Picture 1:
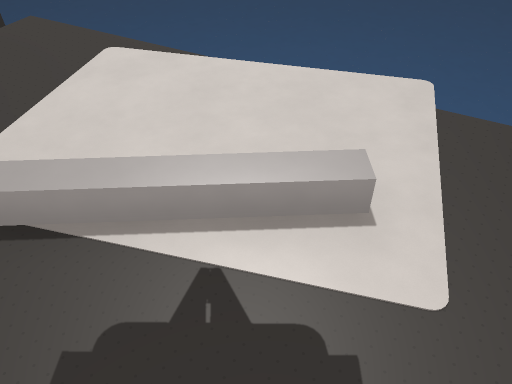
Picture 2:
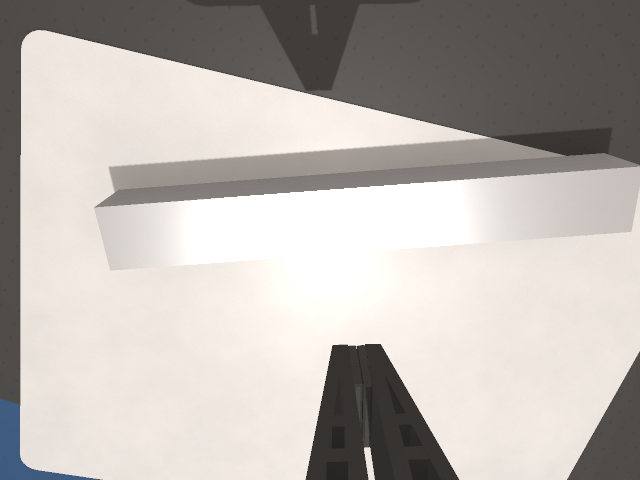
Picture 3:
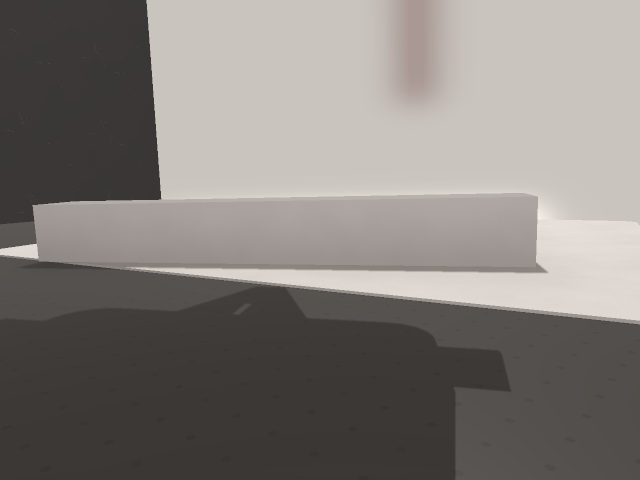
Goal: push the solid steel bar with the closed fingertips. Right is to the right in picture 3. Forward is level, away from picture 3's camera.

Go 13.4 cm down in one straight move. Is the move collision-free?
No
